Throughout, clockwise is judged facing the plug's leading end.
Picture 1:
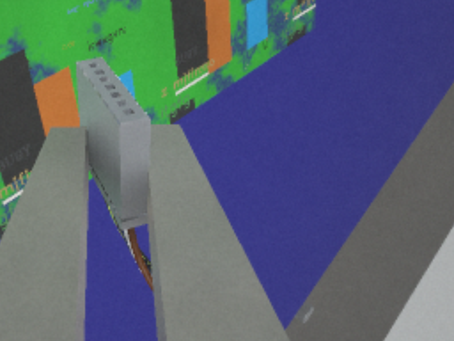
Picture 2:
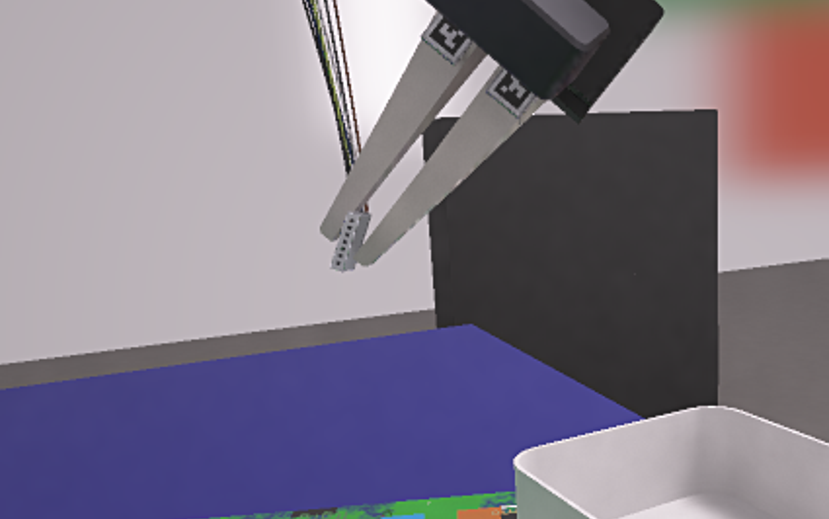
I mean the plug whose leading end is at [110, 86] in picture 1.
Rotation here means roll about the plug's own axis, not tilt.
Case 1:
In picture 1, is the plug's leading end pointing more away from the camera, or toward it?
Toward
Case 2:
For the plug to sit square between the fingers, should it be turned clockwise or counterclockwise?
Clockwise
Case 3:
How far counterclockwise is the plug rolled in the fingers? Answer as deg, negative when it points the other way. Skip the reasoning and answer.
19.6
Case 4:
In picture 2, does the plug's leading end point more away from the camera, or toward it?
Toward
